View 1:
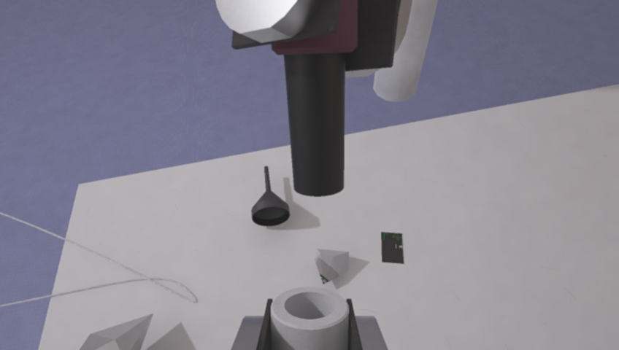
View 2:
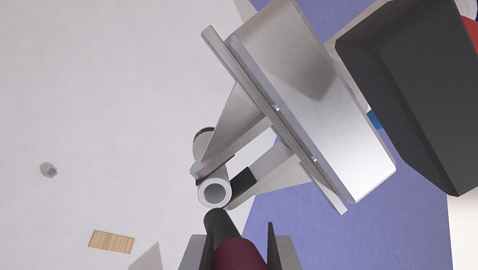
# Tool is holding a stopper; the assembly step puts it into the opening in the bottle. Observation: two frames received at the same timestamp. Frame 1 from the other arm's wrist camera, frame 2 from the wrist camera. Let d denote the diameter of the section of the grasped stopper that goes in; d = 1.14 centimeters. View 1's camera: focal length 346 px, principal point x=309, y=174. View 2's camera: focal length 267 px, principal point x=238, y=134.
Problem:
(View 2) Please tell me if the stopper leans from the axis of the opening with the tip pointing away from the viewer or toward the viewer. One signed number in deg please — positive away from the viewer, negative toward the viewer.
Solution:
3
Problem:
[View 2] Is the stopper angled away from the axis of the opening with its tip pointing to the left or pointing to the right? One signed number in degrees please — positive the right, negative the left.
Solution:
-10
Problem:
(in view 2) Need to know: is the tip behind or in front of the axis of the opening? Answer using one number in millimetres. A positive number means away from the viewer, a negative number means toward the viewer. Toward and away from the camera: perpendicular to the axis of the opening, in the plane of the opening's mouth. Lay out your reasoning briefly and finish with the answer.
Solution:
View 2: tip at x=216, y=219, opening at x=214, y=193
View 1: tip at x=318, y=186, opening at x=309, y=304
Let g be the gap along the axis, d the offset away from view 2's camera, and s the offset to the right in view 2
s ≈ -0.4 mm
In view 2 it looks 10.7 mm out along the axis: 0.45 g + 0.89 d = 10.7
In view 1 it looks 23.5 mm out along the axis: 0.87 g + 0.28 d - 0.41 s = 23.5
Solving: g = 27.4 mm, d = -1.8 mm
Final answer: -1.8
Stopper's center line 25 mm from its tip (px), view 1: x=314, y=64
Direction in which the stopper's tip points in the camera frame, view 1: [0.04, 0.94, 0.33]
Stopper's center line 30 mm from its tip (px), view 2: x=236, y=264
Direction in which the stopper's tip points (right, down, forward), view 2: [-0.29, -0.17, 0.94]
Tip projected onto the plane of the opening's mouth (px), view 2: x=213, y=190
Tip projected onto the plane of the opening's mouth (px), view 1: x=317, y=306
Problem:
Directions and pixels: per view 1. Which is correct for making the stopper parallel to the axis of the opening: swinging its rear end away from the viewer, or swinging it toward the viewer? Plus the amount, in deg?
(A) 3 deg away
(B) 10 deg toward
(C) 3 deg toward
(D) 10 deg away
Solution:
D
